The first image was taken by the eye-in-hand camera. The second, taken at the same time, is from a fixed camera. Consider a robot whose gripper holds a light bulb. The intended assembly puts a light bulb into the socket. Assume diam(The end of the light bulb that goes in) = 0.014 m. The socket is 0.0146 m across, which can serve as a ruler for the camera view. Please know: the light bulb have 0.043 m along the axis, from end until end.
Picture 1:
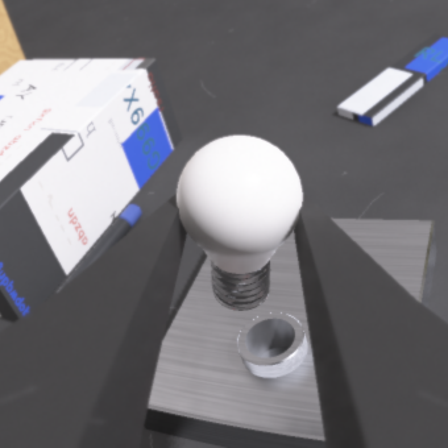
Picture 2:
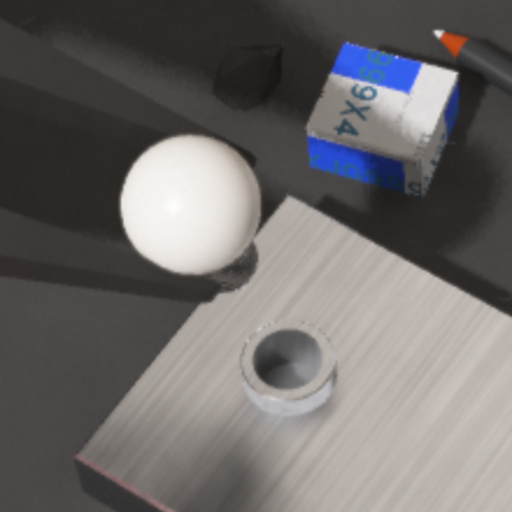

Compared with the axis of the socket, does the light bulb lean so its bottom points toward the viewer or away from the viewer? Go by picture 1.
Away
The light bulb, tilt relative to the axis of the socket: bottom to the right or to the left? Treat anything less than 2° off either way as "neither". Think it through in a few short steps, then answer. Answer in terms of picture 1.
Bottom at (241, 289)
30 mm back along its center line: (239, 198)
If it were straight, that would be at (207, 194)
The difference has a component of 28.9 px to the right
At about 4.76 px/mm, that's 28.9 / 4.76 = 6.1 mm
Its back end leans asin(6.1 / 30) = 12° that way, so its bottom points to the left
So: Left
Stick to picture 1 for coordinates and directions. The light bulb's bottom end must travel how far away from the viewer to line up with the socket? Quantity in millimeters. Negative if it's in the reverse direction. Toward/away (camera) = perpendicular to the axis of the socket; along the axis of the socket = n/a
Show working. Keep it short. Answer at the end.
Picture 1: bottom at (241, 289), socket at (270, 337)
Picture 2: bottom at (225, 261), socket at (287, 359)
Let g be the gap along the axis, d the offset away from picture 1's camera, and s the offset to the right in picture 1
s ≈ -3.0 mm
In picture 1 it looks 13.2 mm out along the axis: 0.65 g + 0.76 d + 0.01 s = 13.2
In picture 2 it looks -9.8 mm across the axis (right is positive): 0.99 d - 0.14 s = -9.8
Solving: g = 32.4 mm, d = -10.3 mm
So: 10.3
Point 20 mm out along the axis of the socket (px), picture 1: (254, 292)
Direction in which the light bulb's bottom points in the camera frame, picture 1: [0.00, 0.84, 0.54]
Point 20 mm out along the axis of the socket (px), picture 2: (281, 308)
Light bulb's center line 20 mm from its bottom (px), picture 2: (203, 224)
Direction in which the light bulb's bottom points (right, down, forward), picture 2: [0.18, 0.40, 0.90]
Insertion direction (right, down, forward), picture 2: [0.05, 0.58, 0.81]
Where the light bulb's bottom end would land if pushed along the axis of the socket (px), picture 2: (238, 347)
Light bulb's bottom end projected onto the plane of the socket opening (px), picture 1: (269, 367)
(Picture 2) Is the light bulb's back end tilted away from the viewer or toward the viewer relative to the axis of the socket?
Toward
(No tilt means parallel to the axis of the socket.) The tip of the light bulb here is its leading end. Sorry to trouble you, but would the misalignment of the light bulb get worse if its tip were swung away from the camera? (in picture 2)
Yes
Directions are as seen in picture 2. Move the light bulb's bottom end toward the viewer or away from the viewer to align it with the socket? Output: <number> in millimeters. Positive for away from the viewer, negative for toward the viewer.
-4.6
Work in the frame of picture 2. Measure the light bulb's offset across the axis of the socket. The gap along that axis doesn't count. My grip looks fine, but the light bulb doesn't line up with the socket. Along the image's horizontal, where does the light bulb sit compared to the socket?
To the left of it.
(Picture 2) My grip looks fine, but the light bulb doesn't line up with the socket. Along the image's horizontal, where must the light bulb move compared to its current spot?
To the right of it.
